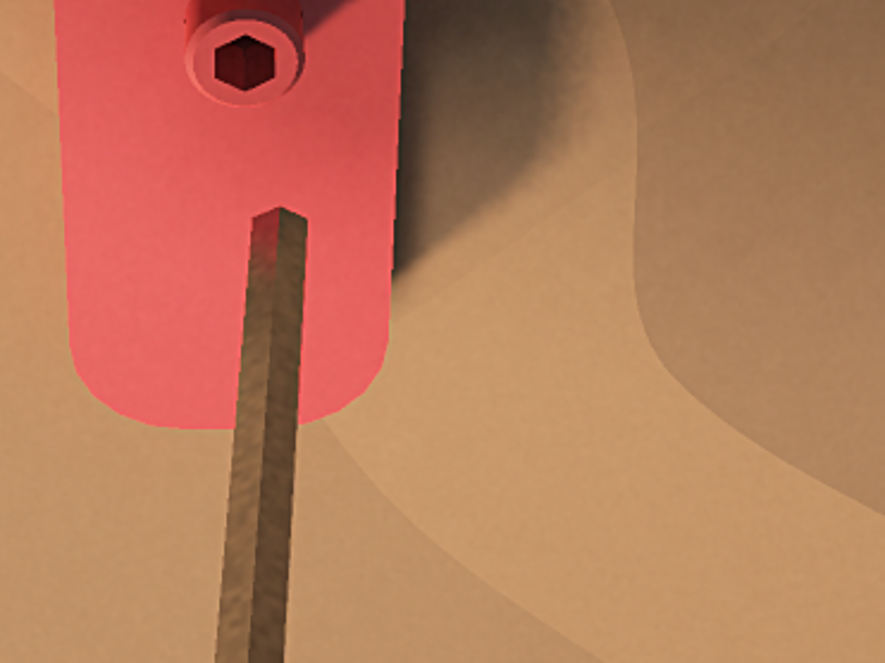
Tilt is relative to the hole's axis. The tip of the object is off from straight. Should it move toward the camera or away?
away
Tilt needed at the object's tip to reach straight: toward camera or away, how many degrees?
Away, 3°
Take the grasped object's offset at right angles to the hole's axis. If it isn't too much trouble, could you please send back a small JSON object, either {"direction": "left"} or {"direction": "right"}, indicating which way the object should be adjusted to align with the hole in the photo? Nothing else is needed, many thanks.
{"direction": "left"}
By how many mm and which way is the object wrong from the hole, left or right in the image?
1.4 mm right
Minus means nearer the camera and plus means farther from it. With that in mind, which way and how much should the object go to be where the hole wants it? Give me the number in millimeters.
-5.0 mm
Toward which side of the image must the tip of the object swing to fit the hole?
Left
